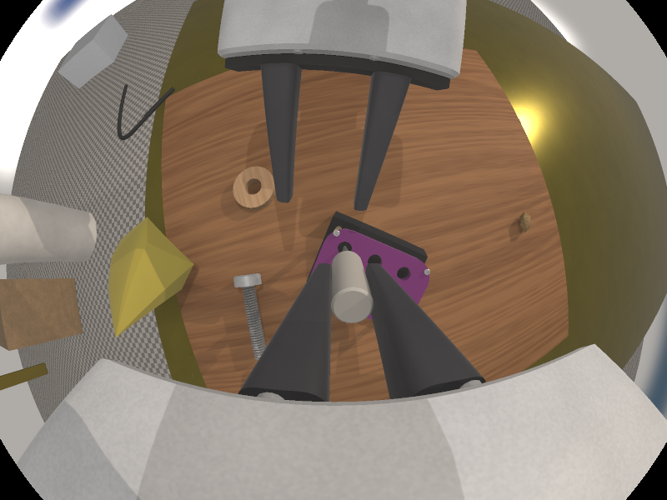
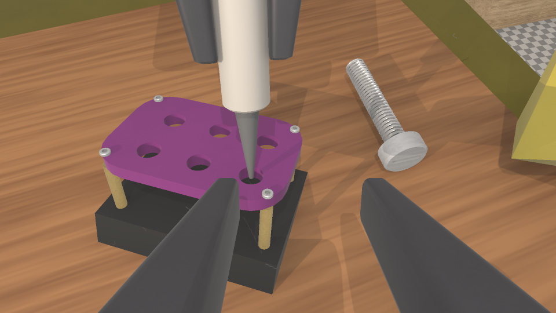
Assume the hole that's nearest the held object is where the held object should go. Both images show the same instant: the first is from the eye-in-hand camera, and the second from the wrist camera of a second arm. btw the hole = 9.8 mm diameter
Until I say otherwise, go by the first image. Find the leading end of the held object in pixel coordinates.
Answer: (344,246)

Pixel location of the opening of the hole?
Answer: (344,249)

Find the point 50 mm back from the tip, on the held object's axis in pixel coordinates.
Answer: (348,279)

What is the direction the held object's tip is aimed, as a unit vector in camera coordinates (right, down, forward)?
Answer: [0.00, -0.31, 0.95]

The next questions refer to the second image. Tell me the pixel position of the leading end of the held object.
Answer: (251,177)

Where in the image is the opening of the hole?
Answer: (251,175)

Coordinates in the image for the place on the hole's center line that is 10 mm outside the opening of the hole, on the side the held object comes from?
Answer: (251,156)

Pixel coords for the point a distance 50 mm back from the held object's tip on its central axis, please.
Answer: (242,49)

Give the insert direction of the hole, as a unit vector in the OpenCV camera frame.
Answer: [-0.07, 0.75, 0.66]

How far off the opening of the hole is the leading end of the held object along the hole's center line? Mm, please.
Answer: 0.3 mm

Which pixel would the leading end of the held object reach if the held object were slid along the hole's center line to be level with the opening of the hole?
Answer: (251,178)

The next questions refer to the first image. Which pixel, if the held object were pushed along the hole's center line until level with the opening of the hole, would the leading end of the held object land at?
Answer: (344,246)

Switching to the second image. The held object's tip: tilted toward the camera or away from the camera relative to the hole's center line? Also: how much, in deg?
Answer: toward, 9 degrees

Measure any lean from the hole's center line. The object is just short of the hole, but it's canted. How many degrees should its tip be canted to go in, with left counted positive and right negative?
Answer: +4°

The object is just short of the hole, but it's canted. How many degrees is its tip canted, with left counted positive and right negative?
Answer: -4°

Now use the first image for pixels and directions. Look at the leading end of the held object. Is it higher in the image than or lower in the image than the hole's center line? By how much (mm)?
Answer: higher, 1.5 mm

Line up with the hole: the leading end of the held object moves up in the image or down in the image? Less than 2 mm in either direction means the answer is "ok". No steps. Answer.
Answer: ok

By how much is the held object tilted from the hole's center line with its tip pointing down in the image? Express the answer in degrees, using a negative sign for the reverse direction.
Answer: -9

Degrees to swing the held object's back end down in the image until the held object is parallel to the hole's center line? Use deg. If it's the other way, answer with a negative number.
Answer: -9

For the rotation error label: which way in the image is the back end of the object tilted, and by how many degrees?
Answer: Right, 4°

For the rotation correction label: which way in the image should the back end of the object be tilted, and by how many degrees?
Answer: Left, 4°
